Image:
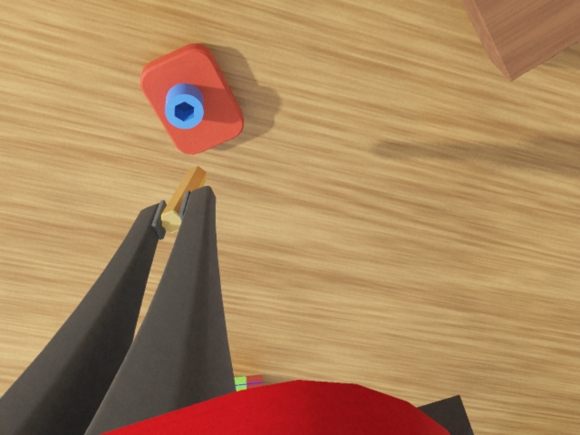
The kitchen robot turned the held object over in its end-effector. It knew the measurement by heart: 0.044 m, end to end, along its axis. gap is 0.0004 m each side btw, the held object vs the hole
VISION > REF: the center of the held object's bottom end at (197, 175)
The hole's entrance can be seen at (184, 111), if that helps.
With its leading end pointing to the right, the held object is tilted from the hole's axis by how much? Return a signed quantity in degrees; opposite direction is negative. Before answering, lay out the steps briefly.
Leading end at (197, 175)
30 mm back along its center line: (180, 205)
If it were straight, that would be at (196, 226)
The difference has a component of 16.5 px to the left
At about 3.46 px/mm, that's 16.5 / 3.46 = 4.8 mm
Its tail end leans asin(4.8 / 30) = 9° that way, so its leading end points to the right
Answer: 9
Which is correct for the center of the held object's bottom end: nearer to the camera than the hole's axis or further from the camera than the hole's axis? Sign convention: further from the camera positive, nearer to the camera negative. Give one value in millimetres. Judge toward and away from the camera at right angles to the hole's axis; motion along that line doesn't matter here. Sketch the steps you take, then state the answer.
Leading end at (197, 175), hole at (184, 111)
Gap along the axis ≈ 22.7 mm
Pushed straight in, it lands at (197, 143)
Its miss has a component of 30.8 px further from the camera
Scale that way ≈ 2.57 px/mm
Offset = 30.8 / 2.57 = 12.0 mm
Answer: 12.0
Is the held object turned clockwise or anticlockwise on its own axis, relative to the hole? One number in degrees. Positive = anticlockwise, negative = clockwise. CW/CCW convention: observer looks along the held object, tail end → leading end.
-2
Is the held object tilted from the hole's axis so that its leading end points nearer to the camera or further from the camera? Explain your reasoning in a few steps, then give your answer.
Leading end at (197, 175)
30 mm back along its center line: (180, 205)
If it were straight, that would be at (196, 226)
The difference has a component of 19.0 px nearer to the camera
At about 2.85 px/mm, that's 19.0 / 2.85 = 6.7 mm
Its tail end leans asin(6.7 / 30) = 13° that way, so its leading end points further from the camera
Answer: Further
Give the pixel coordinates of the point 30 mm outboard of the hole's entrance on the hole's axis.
(182, 153)
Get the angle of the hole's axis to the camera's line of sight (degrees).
25
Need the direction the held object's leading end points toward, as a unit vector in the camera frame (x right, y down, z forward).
[0.03, -0.35, 0.94]
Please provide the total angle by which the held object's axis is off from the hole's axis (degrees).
16
